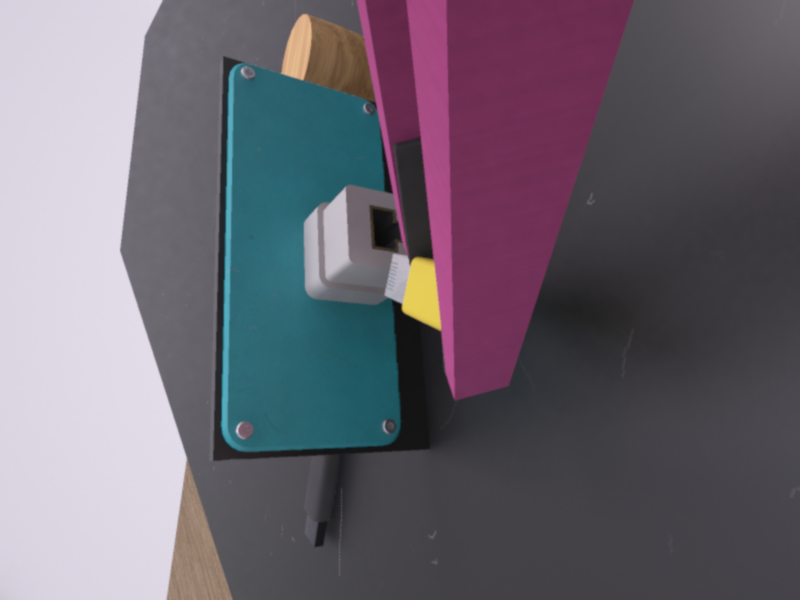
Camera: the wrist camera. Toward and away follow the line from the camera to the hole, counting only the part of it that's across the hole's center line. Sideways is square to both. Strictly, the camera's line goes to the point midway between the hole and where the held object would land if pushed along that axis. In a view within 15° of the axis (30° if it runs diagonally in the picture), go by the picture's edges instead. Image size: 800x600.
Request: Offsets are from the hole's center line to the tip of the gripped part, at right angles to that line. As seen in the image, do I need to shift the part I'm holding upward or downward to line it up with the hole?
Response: upward
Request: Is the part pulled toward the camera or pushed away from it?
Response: pulled
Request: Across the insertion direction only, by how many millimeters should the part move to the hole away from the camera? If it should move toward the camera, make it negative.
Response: +9.1 mm
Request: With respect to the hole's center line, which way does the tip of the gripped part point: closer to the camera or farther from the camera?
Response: farther
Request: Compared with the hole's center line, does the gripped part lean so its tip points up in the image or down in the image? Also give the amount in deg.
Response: 24 degrees up
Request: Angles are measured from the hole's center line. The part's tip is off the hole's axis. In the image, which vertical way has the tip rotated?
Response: Up
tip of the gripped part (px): [398, 275]
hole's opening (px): [383, 228]
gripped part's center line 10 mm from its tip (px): [417, 283]
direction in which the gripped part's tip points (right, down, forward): [-0.51, -0.23, 0.83]
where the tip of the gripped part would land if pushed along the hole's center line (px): [390, 281]
